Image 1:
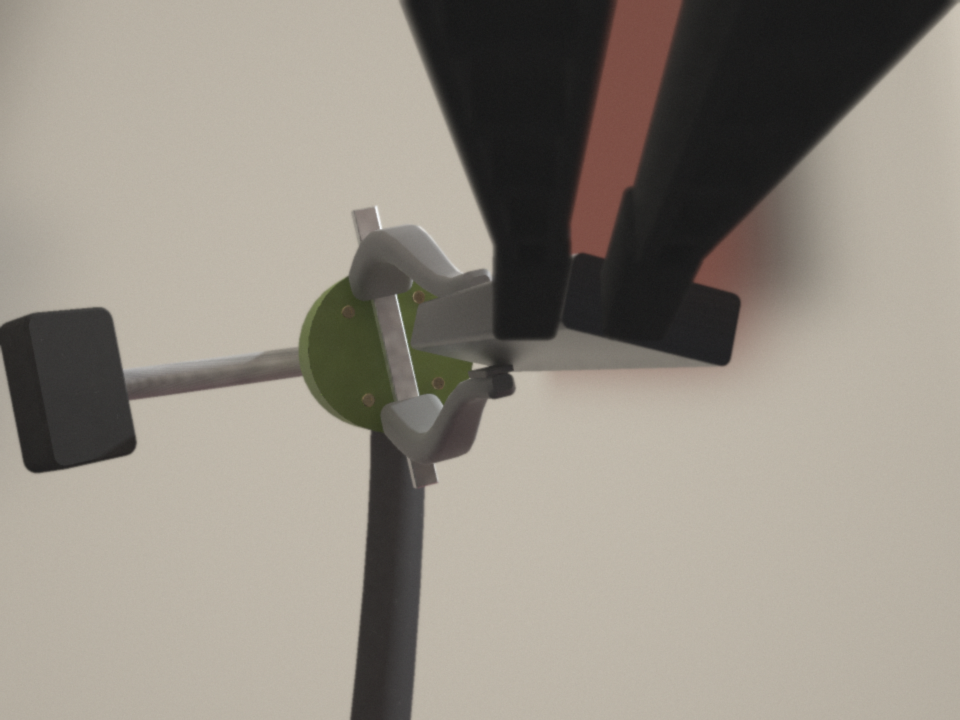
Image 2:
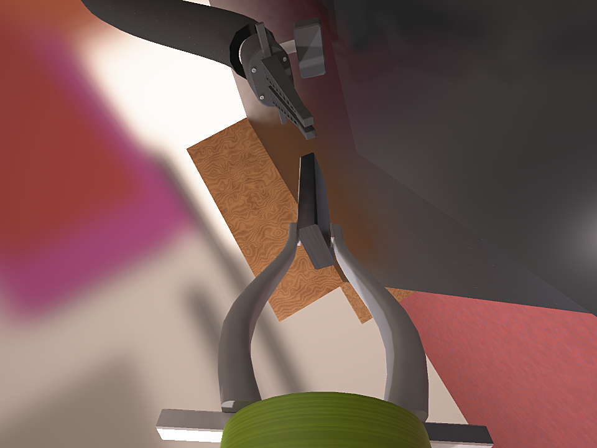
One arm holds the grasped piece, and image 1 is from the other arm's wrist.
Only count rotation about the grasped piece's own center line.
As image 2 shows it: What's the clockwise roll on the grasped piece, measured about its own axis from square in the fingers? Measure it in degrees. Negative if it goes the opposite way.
-25
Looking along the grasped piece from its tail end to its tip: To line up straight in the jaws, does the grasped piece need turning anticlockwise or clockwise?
clockwise
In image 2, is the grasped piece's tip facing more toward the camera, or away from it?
away
